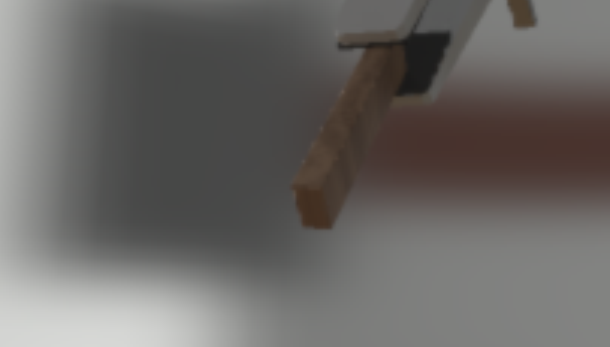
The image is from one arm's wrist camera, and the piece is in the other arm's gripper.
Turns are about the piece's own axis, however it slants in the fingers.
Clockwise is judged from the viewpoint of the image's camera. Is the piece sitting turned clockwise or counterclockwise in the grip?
Clockwise
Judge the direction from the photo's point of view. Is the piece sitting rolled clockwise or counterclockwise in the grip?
Clockwise
